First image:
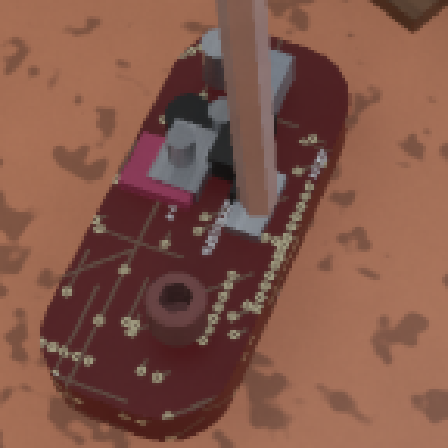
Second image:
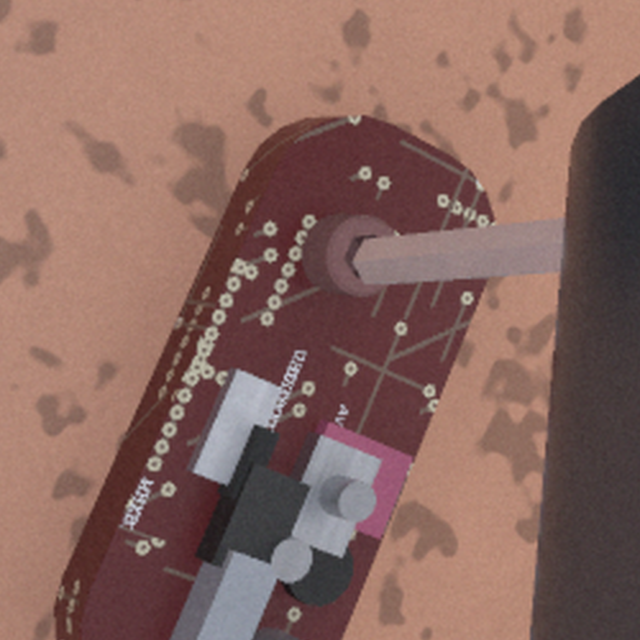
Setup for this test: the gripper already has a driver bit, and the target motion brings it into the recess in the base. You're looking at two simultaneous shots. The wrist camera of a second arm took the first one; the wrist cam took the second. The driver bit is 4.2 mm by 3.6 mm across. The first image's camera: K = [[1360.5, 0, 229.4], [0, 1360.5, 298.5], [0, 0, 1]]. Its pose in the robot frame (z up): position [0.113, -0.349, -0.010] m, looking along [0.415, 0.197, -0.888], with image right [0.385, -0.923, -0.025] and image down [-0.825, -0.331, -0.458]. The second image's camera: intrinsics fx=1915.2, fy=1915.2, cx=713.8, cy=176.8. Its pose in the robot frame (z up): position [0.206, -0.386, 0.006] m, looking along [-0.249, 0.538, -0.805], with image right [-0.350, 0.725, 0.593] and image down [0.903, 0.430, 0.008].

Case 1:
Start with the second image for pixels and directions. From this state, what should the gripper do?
Tilt the driver bit's back end 5° down in the image, pivoting on its tip. Turn it 7° counterclockwise, as seen from its back end. Shift the driver bit 10.3 mm farther from the camera. Then slide it straight in.
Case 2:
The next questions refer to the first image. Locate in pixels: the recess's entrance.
(175, 297)
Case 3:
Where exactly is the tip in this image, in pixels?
(258, 202)
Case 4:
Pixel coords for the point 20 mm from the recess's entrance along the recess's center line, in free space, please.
(164, 213)
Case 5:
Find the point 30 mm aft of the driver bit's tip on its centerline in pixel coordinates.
(245, 48)
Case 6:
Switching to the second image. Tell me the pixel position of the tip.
(374, 261)
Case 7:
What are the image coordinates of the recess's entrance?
(365, 256)
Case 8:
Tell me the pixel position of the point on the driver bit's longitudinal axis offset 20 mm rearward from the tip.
(506, 250)
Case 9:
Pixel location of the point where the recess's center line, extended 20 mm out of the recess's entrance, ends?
(470, 265)
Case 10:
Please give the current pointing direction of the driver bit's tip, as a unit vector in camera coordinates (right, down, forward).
[-0.62, 0.08, 0.78]
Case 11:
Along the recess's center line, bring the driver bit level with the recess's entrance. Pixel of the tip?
(262, 251)
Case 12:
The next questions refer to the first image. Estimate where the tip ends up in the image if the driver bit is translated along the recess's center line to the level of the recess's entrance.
(259, 298)
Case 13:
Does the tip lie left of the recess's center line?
no
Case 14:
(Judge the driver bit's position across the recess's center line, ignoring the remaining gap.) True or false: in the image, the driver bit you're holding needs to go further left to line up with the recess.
True
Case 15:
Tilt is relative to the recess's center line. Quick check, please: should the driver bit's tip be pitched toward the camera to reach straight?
Yes
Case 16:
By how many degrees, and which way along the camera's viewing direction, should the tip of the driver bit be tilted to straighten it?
5° toward the camera
